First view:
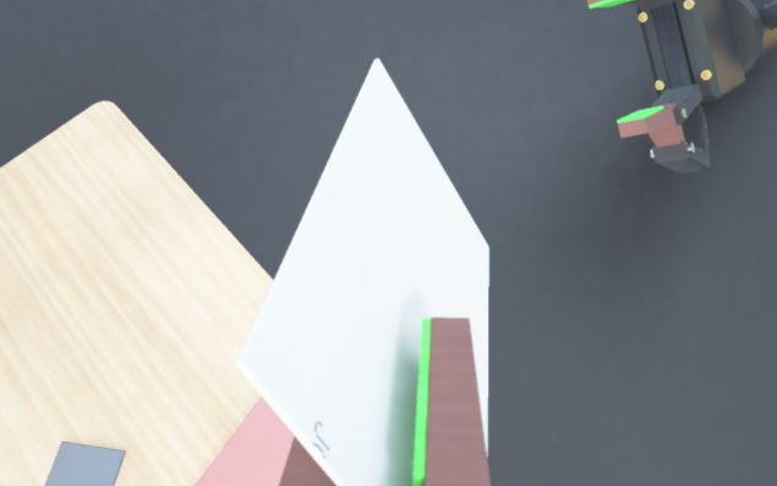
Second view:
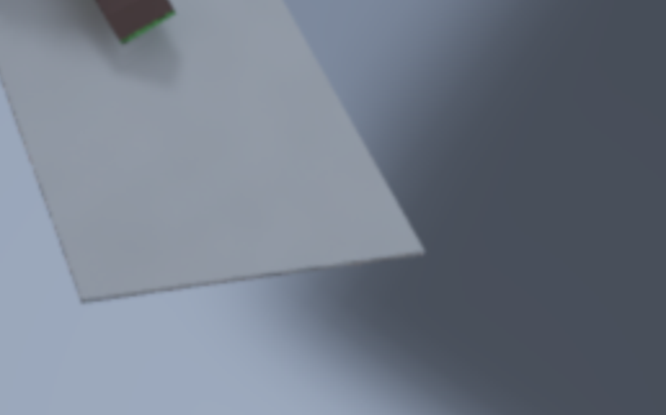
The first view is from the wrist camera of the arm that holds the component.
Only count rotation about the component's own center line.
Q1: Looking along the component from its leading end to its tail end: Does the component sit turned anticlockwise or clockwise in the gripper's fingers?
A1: Clockwise
